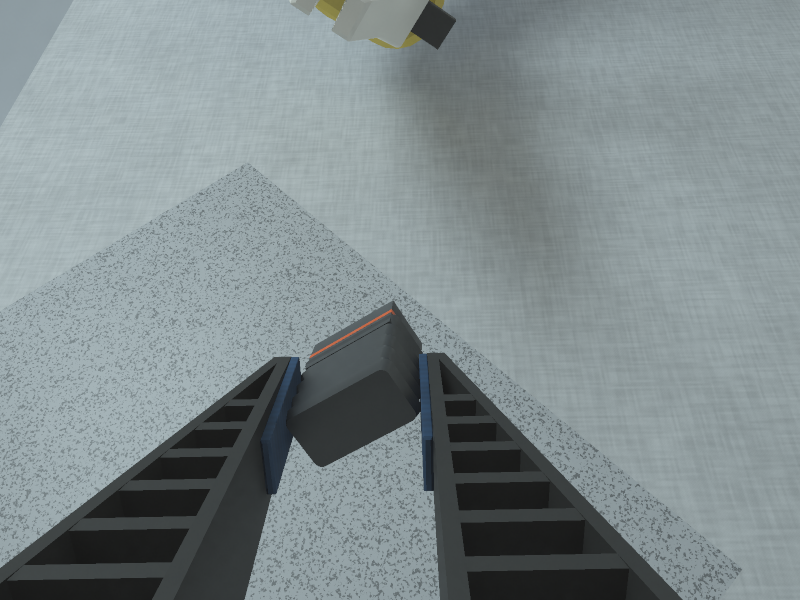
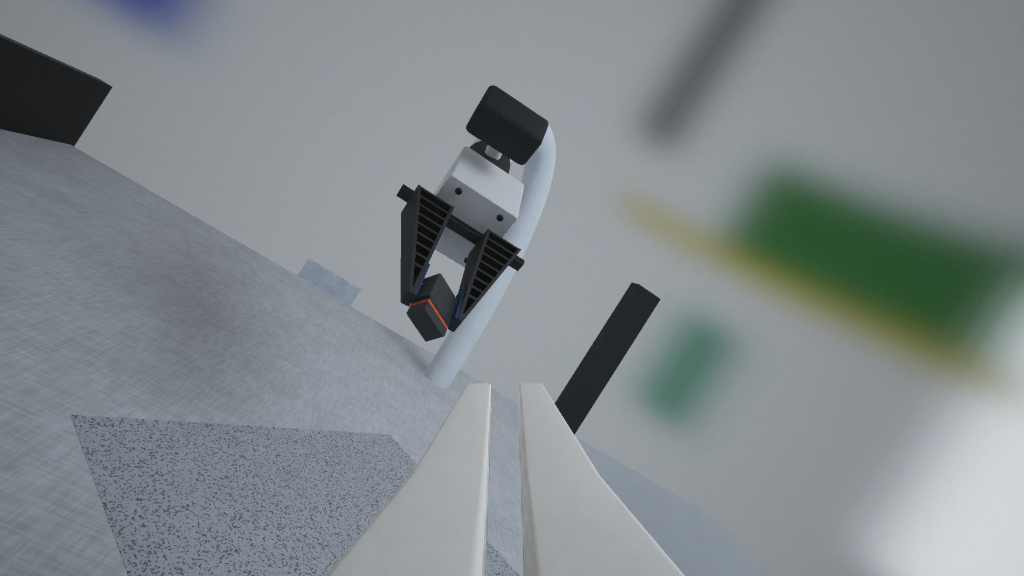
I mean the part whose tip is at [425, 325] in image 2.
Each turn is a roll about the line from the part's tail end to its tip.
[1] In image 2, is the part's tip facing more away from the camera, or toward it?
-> toward

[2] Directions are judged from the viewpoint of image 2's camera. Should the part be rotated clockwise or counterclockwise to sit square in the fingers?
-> counterclockwise

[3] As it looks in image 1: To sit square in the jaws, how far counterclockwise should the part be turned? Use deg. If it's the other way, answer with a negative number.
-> -30.4
